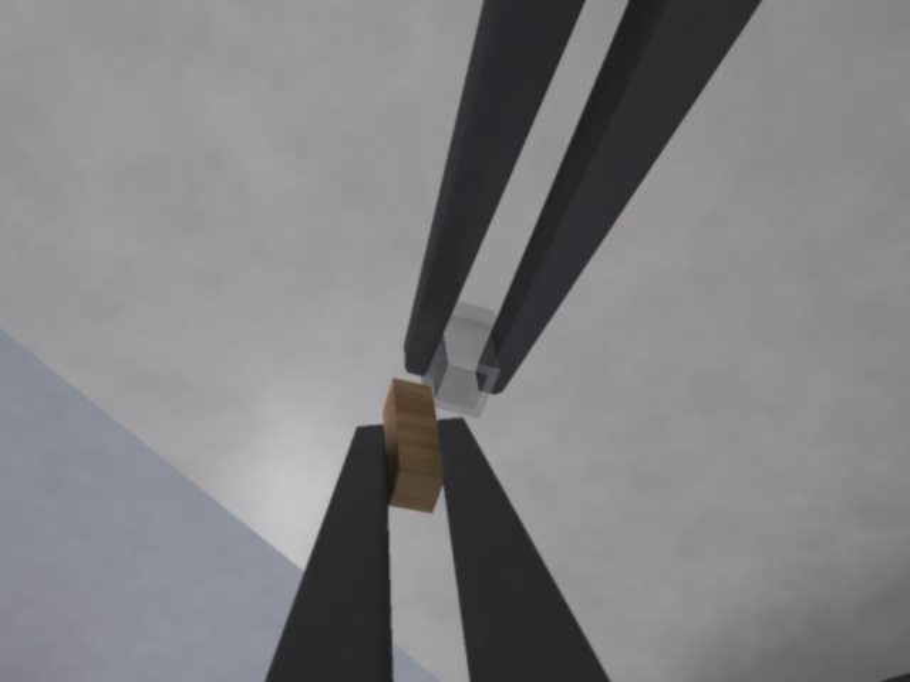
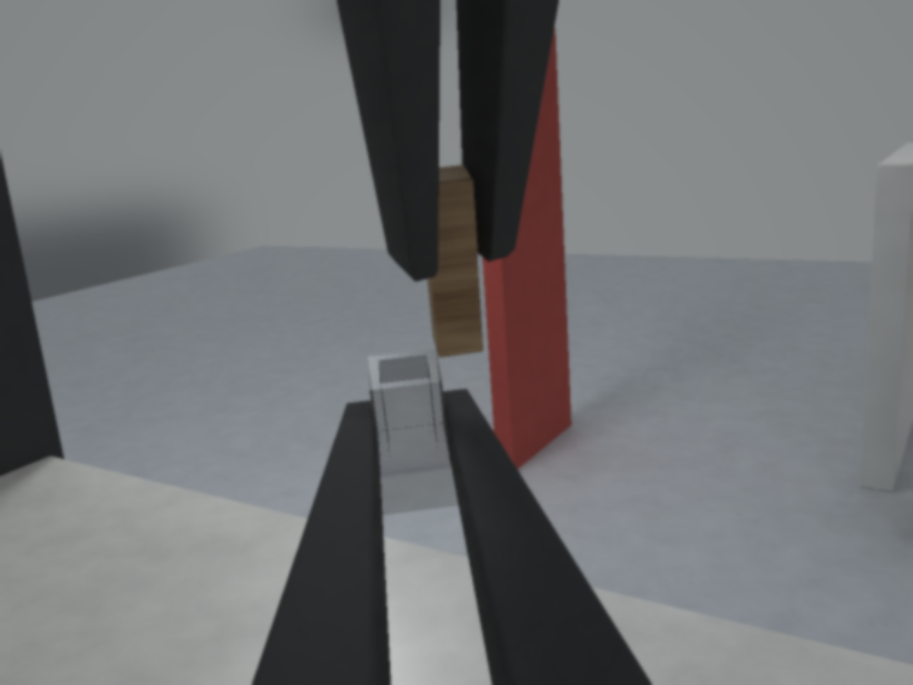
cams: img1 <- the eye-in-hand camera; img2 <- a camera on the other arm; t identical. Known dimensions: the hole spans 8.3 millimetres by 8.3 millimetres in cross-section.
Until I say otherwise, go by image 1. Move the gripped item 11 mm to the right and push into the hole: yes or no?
No. Twist the gripped item 2° clockwise, as seen from its rear end. Then make that move, and slide it straight in.
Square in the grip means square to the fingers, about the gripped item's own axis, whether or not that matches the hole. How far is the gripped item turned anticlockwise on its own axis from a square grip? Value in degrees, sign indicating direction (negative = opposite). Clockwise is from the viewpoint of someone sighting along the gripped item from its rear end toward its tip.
-19
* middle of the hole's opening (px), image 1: [461, 387]
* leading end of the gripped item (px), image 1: [406, 398]
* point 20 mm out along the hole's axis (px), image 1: [473, 446]
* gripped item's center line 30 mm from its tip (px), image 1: [416, 490]
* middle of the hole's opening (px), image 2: [403, 368]
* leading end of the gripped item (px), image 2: [457, 344]
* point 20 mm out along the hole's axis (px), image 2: [390, 256]
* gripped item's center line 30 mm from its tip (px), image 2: [444, 176]
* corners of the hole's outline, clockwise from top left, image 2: [378, 360], [426, 354], [430, 377], [379, 383]
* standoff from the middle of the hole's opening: 1 mm
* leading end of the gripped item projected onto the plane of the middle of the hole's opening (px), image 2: [458, 348]
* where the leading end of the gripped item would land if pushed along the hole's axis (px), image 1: [406, 396]
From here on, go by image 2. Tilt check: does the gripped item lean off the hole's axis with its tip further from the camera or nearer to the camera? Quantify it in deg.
further, 2°
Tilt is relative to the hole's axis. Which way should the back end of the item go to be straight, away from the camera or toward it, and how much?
Away from the camera, 2 degrees.
